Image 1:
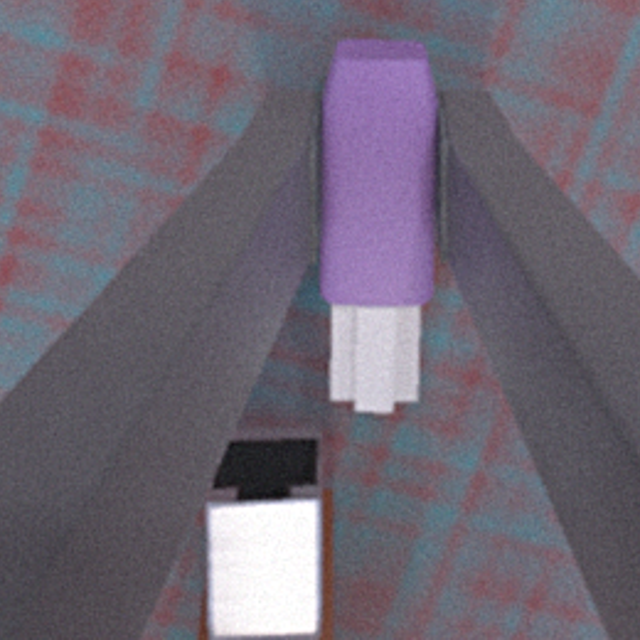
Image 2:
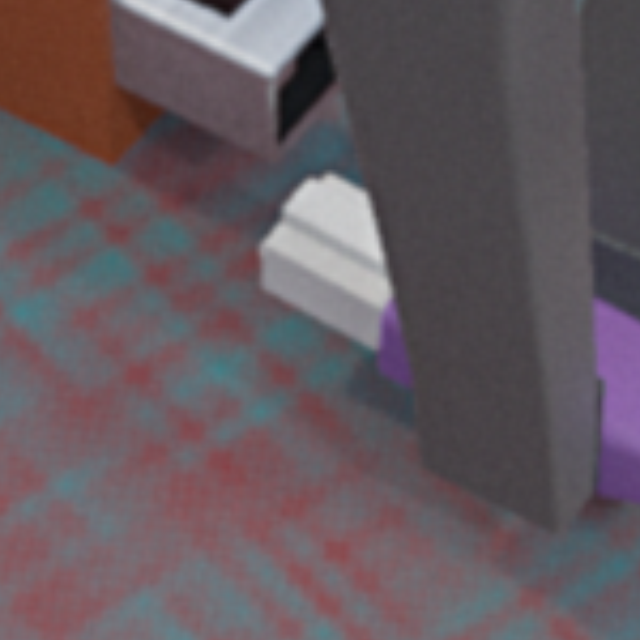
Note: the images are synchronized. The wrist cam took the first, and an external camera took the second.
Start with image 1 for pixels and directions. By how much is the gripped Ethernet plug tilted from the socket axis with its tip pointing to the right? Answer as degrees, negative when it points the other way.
-1
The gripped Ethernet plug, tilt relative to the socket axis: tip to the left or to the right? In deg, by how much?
1° left
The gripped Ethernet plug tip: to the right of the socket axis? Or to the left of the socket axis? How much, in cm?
1.5 cm right
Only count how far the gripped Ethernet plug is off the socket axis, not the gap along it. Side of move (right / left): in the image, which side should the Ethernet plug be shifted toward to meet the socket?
Left
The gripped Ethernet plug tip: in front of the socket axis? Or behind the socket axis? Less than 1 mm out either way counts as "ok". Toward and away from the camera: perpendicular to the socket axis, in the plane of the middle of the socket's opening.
Behind
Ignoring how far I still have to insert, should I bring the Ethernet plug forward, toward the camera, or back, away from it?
I should bring it forward.
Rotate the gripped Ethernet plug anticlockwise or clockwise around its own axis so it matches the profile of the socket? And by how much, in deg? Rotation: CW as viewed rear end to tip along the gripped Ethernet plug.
3° anticlockwise
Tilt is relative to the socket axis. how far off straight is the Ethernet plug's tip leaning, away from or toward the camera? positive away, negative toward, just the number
-2°
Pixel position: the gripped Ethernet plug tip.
(374, 386)
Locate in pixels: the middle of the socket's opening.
(266, 462)
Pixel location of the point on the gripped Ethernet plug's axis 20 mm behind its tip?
(377, 249)
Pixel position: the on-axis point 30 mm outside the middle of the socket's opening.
(264, 254)
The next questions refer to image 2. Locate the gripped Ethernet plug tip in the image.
(294, 229)
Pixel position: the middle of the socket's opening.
(314, 77)
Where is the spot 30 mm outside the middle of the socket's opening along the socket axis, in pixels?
(563, 201)
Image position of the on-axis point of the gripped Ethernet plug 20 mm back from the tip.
(459, 320)
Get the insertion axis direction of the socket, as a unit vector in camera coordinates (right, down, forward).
[-0.84, -0.45, 0.32]
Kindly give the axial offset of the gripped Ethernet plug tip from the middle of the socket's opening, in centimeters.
0.7
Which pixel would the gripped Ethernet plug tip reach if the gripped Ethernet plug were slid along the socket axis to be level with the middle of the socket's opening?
(234, 199)
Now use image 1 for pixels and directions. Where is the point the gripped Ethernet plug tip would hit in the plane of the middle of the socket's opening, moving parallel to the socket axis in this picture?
(374, 433)
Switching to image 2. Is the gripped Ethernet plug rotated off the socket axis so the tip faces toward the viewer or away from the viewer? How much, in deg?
1° toward
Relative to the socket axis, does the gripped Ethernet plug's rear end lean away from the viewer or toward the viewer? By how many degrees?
1° away
